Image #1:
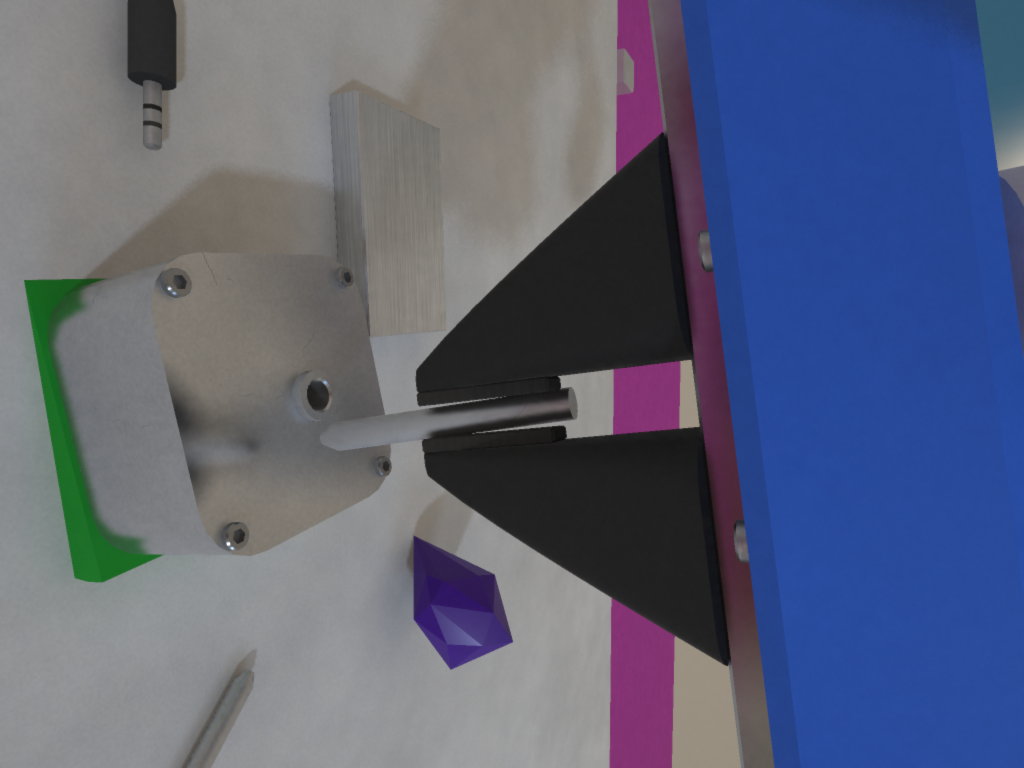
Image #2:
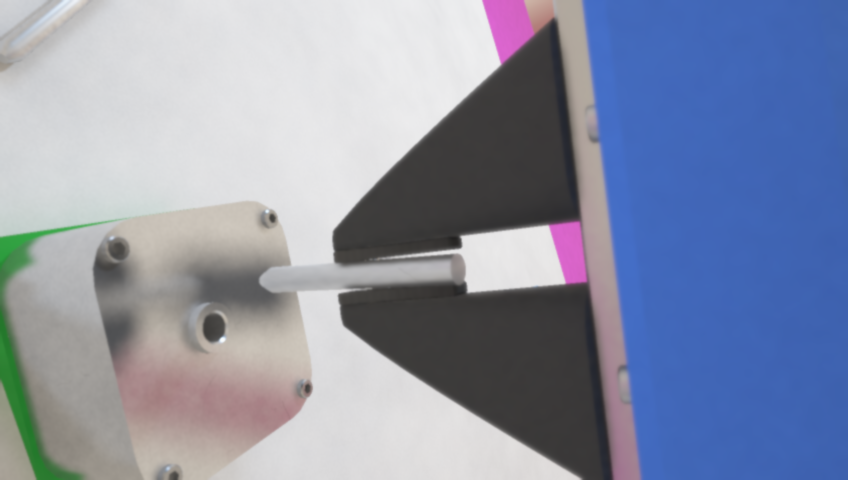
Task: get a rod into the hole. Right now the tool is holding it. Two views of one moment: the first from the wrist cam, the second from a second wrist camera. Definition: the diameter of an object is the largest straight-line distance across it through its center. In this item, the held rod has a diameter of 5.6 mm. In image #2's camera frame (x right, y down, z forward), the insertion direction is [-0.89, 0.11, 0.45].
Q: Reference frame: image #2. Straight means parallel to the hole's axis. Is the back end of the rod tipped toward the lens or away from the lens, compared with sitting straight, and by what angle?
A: Toward the lens, 6.9°

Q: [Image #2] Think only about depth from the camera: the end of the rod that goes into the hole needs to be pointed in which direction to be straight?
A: Toward the camera

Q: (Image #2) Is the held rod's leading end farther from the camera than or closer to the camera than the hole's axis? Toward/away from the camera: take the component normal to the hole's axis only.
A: farther

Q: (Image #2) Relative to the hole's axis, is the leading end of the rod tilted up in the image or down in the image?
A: up

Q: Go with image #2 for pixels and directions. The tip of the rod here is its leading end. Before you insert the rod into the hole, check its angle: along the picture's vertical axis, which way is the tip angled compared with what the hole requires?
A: Up

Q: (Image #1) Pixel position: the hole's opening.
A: (319, 395)

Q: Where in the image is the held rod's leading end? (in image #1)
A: (324, 438)

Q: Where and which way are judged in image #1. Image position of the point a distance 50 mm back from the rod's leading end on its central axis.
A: (569, 403)

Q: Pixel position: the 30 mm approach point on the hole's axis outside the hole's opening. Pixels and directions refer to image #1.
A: (436, 378)

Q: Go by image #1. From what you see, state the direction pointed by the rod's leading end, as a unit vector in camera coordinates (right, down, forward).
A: [-0.93, 0.15, 0.33]

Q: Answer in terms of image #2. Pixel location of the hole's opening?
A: (215, 327)

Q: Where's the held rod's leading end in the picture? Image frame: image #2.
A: (263, 280)

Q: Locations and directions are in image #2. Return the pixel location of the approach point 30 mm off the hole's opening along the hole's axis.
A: (327, 320)

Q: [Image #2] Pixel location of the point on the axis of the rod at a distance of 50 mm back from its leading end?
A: (454, 269)

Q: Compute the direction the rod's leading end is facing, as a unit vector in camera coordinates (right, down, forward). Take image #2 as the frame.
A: [-0.83, 0.08, 0.55]

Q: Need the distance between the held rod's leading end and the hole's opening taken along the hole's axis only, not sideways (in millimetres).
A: 7.7 mm

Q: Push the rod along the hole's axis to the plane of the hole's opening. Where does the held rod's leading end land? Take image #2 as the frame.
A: (238, 283)

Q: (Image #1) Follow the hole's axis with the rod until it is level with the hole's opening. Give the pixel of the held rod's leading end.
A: (295, 441)

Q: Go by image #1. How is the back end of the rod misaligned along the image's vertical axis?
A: Tilted up

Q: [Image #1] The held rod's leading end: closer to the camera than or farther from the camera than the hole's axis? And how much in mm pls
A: closer, 8.2 mm

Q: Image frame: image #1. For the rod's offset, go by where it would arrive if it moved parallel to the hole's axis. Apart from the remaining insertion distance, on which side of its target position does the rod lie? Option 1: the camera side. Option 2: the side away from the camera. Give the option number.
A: 1
